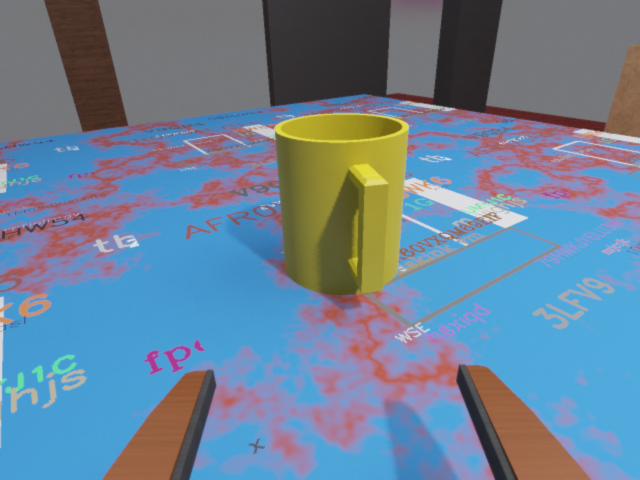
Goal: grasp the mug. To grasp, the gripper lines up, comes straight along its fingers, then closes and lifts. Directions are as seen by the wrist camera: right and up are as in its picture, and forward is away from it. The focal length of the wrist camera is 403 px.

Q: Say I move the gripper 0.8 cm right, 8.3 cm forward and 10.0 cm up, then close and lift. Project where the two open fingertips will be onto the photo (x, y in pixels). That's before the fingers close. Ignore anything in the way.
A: (268, 145) and (420, 141)

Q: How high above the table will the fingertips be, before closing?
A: 9.1 cm

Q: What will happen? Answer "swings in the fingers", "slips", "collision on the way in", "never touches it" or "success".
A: slips

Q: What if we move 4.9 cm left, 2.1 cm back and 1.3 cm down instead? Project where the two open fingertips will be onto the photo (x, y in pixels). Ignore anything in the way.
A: (31, 443) and (314, 437)

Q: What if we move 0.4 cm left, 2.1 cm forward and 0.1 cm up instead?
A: (218, 356) and (427, 351)
